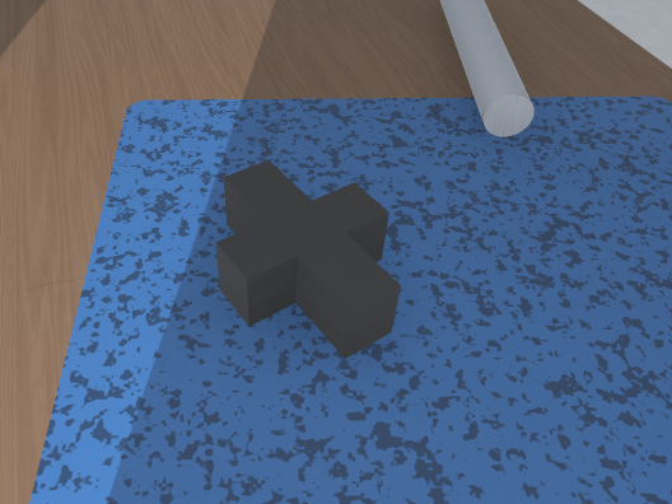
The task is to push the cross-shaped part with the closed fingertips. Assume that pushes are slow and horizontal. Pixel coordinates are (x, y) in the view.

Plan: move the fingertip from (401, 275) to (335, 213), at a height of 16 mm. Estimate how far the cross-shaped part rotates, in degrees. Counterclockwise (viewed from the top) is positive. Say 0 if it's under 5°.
35
